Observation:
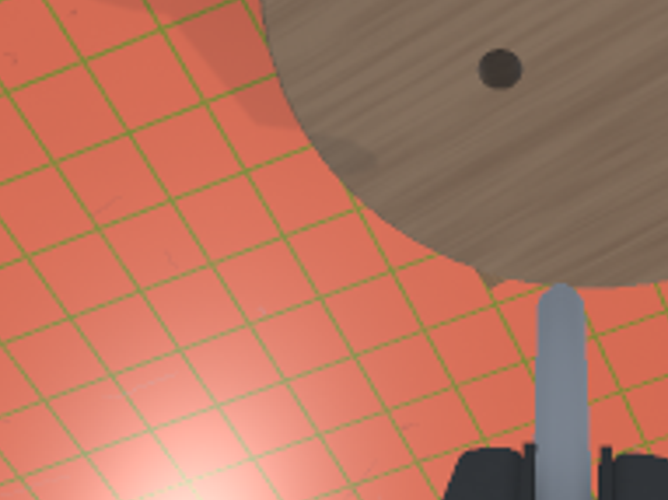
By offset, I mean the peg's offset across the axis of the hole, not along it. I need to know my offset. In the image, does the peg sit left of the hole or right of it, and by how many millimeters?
Right of it, 4.0 mm

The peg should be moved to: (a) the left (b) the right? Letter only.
a

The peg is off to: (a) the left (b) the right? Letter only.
b

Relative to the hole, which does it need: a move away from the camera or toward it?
toward

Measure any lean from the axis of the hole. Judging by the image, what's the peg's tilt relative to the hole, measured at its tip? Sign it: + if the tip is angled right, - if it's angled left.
4°

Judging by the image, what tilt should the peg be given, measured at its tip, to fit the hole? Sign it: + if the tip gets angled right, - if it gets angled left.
-4°

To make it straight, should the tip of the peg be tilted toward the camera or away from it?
The tip should be tilted 4° toward the camera.
